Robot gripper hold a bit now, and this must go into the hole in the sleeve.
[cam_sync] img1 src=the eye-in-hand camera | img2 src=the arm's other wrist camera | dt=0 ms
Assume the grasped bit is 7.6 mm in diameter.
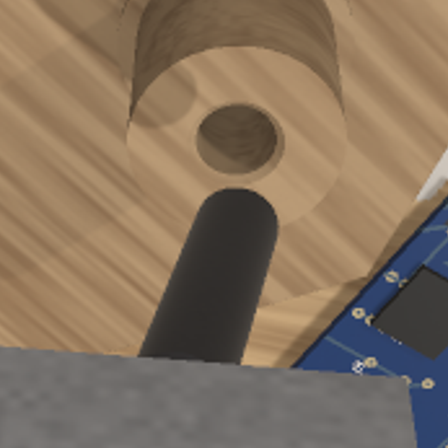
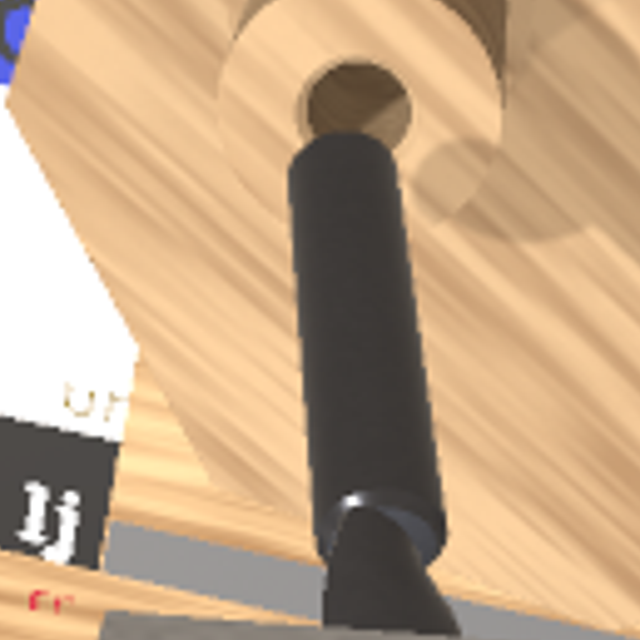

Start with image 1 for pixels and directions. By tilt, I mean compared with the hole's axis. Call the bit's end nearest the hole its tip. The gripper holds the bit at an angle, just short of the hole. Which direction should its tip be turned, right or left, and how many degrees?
Left, 8 degrees
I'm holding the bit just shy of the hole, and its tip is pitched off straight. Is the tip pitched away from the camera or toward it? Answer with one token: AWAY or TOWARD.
AWAY
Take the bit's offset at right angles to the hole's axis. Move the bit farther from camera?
No
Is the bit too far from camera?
Yes
